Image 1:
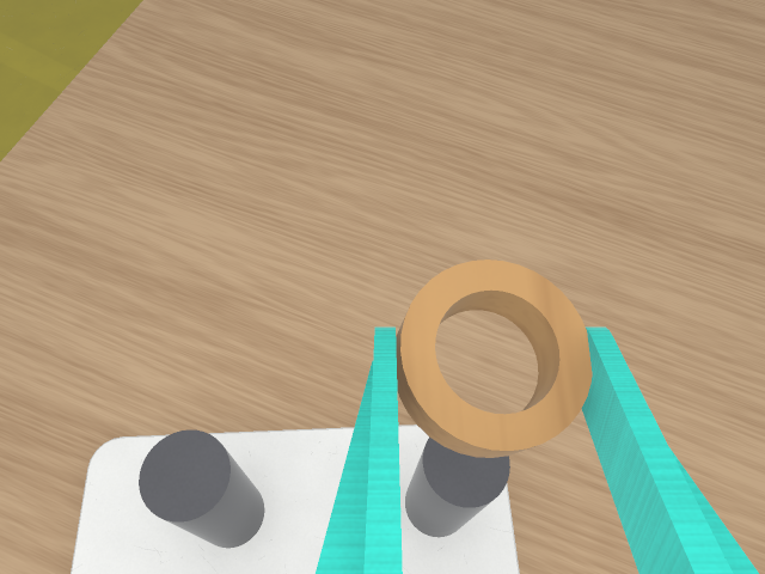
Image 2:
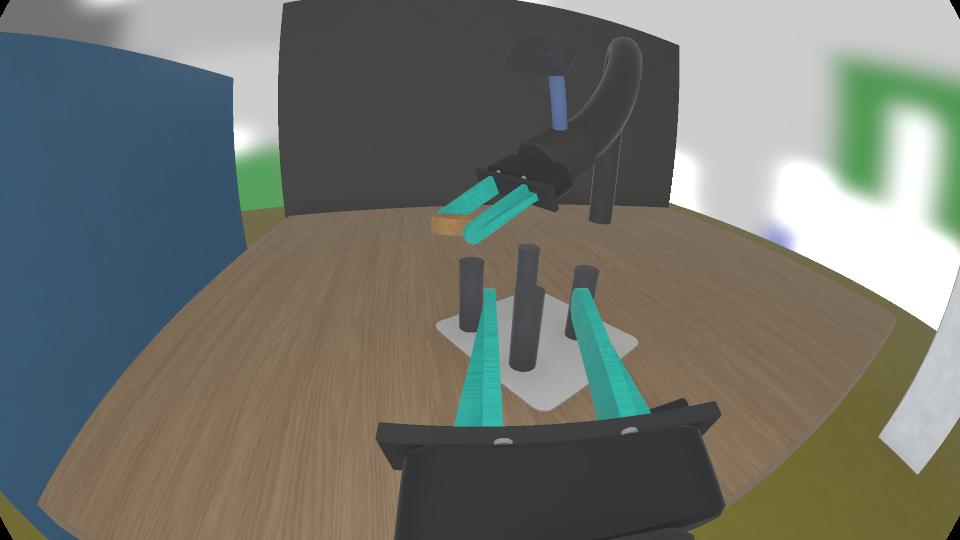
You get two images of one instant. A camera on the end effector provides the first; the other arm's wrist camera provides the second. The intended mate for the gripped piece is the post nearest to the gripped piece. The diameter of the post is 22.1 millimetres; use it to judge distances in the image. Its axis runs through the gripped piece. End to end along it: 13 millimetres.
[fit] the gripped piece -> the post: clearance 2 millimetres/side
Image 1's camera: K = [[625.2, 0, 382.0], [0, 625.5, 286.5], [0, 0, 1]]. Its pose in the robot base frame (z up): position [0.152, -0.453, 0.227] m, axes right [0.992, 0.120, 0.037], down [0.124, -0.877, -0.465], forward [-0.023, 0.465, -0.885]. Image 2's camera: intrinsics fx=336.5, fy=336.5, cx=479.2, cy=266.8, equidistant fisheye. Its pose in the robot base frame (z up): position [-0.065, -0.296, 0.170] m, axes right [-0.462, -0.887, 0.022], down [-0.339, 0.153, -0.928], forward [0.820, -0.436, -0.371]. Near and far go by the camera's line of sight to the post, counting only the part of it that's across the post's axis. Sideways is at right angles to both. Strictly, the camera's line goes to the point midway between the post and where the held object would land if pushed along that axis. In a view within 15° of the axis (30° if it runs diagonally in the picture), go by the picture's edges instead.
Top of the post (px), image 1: [466, 461]
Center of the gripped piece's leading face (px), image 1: [481, 365]
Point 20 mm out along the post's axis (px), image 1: [480, 442]
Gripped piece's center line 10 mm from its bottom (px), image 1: [494, 353]
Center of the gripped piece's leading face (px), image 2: [456, 232]
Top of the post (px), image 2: [471, 261]
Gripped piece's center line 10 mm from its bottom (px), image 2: [457, 219]
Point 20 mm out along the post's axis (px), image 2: [472, 238]
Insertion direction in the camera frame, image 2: [-0.02, 0.93, 0.37]
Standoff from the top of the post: 28 mm
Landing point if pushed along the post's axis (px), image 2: [456, 264]
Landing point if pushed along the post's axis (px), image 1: [462, 402]

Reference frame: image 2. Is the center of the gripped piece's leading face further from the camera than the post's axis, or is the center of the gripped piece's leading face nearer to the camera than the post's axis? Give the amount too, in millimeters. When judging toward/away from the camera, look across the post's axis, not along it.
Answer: Nearer, 8 mm

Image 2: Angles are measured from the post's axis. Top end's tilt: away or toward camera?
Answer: away

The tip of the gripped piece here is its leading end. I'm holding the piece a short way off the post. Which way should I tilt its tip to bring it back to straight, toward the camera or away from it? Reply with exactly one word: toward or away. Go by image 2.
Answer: away

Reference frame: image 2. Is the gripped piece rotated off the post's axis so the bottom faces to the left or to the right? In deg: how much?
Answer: Left, 3 deg

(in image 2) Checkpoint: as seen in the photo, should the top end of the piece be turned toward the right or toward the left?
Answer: left
